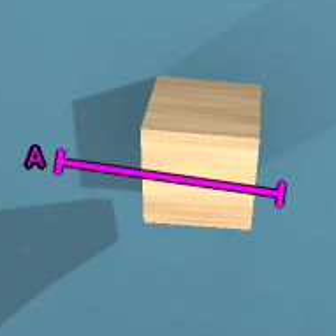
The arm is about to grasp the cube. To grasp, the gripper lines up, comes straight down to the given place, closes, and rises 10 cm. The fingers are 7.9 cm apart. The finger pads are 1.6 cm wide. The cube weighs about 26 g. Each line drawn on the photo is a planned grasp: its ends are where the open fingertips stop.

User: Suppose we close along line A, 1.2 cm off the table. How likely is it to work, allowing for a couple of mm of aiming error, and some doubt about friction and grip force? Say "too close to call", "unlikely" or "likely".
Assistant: likely
